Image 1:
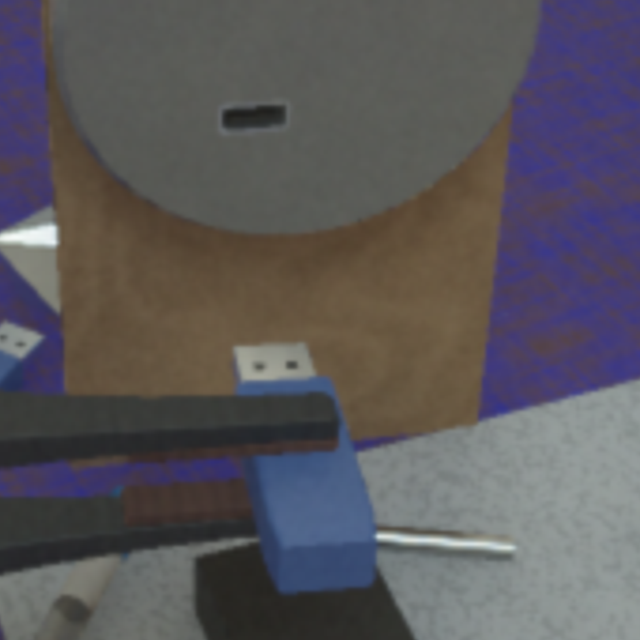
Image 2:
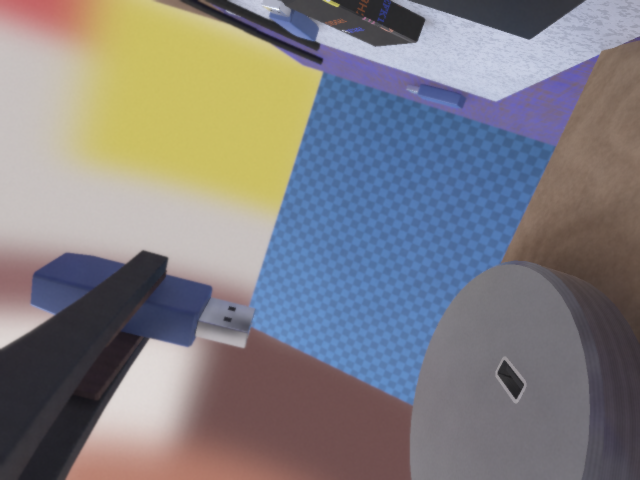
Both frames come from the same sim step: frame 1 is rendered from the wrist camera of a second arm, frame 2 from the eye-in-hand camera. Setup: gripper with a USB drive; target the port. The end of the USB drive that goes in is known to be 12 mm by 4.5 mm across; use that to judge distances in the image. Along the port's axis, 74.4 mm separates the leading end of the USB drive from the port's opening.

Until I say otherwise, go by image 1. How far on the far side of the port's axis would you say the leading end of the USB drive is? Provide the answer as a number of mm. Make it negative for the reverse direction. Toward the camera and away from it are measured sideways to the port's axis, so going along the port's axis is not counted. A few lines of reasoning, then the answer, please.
Image 1: leading end at (268, 355), port at (254, 117)
Image 2: leading end at (250, 327), port at (510, 378)
Let g be the gap along the axis, d the offset away from image 1's camera, and s the offset to the right in image 1
s ≈ -8.8 mm
In image 1 it looks 37.8 mm out along the axis: 0.56 g + 0.83 d + 0.02 s = 37.8
In image 2 it looks 58.1 mm out along the axis: 0.84 g - 0.12 d + 0.53 s = 58.1
Solving: g = 74.1 mm, d = -4.2 mm
Answer: -4.2

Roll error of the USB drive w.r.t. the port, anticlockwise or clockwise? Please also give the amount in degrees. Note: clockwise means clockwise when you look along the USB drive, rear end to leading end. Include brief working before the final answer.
Across its leading end, its midline runs from (232, 357) to (304, 353)
Matched to the port, that would run from (232, 358) to (304, 351)
So it's rolled about 3° clockwise
Answer: clockwise, 3 deg

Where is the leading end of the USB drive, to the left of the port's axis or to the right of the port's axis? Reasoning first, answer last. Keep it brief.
Leading end at (268, 355), port at (254, 117)
Gap along the axis ≈ 74.4 mm
Pushed straight in, it lands at (207, 111)
Its miss has a component of 44.1 px to the left
Scale that way ≈ 5.04 px/mm
Offset = 44.1 / 5.04 = 8.8 mm
Answer: left

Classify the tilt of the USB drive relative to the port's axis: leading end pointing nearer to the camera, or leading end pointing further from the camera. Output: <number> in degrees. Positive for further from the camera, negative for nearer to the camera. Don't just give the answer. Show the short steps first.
If it were straight, the USB drive would be seen about 42° from end-on
It's seen about 39° from end-on
Its rear end leans 42 - 39 = 3° nearer to the camera, so its leading end points further from the camera
Answer: 3
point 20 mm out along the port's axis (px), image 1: (270, 173)
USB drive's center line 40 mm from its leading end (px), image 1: (315, 524)
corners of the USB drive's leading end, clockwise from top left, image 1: (233, 345), (305, 342), (303, 364), (231, 368)
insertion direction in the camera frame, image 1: [-0.16, -0.55, 0.82]
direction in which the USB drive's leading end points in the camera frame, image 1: [-0.17, -0.51, 0.84]
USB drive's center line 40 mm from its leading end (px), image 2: (86, 286)
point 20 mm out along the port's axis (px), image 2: (445, 359)
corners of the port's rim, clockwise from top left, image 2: (504, 359), (524, 384), (516, 400), (496, 373)
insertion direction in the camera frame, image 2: [0.95, 0.30, 0.10]
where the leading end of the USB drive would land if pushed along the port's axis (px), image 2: (522, 406)
